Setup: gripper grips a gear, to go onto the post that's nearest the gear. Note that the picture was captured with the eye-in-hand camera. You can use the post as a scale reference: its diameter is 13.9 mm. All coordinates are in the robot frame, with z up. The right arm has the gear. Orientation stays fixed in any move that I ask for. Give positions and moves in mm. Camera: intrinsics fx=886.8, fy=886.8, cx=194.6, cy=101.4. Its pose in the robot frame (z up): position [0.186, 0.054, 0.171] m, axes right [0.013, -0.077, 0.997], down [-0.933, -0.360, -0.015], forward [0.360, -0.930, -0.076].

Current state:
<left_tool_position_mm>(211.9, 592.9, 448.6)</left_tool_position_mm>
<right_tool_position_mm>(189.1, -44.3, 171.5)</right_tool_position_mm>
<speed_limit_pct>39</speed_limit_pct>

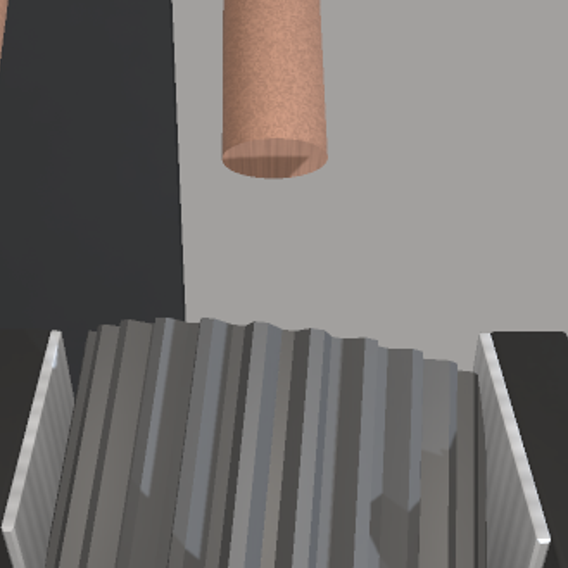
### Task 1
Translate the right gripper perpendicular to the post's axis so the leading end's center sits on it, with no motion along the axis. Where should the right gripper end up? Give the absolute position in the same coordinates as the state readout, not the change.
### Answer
(188.0, -57.5, 171.6)

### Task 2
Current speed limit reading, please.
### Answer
39%

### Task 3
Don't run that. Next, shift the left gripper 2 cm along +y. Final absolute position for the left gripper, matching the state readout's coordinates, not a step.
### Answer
(211.9, 612.9, 448.6)
